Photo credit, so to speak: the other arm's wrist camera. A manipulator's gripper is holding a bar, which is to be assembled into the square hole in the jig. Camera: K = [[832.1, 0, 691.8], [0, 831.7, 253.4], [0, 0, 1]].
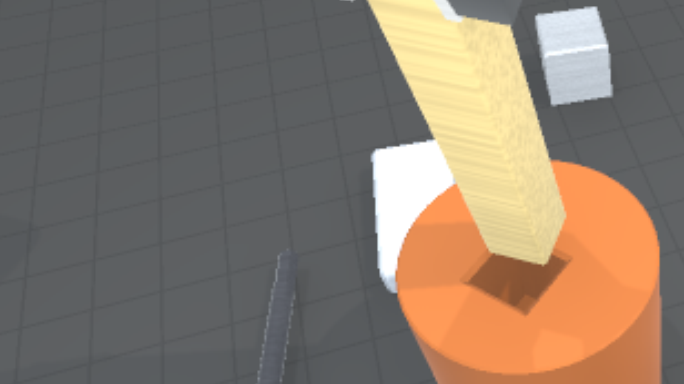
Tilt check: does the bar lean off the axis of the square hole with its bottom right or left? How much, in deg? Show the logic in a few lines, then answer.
Bottom at x=527, y=232
30 mm back along its center line: x=482, y=115
If it were straight, that would be at x=497, y=95
The difference has a component of 18.7 px left
At about 7.8 px/mm, that's 18.7 / 7.8 = 2.4 mm
Its tail end leans asin(2.4 / 30) = 5° that way, so its bottom points right
So: 5 deg right

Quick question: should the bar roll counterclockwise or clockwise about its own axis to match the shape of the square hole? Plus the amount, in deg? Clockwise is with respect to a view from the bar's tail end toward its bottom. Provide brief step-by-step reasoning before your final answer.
Across its bottom, its midline runs from x=498, y=225 to x=556, y=239
Matched to the square hole, that would run from x=502, y=219 to x=553, y=245
So it's rolled about 14° counterclockwise
So: 14 deg clockwise

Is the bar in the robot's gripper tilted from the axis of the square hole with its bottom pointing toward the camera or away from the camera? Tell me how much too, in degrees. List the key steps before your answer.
If it were straight, the bar would be seen about 38° from end-on
It's seen about 33° from end-on
Its tail end leans 38 - 33 = 5° toward the camera, so its bottom points away from the camera
So: 5 deg away

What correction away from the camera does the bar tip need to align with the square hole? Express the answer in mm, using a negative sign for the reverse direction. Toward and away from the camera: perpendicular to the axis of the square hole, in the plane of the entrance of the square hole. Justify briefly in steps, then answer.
Bottom at x=527, y=232, square hole at x=516, y=268
Gap along the axis ≈ 5.0 mm
Pushed straight in, it lands at x=531, y=250
Its miss has a component of 14.5 px away from the camera
Scale that way ≈ 4.89 px/mm
Offset = 14.5 / 4.89 = 3.0 mm
So: -3.0
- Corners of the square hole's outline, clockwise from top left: x=509, y=230, x=566, y=258, x=524, y=310, x=466, y=279
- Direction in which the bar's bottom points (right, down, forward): [0.02, 0.48, 0.88]
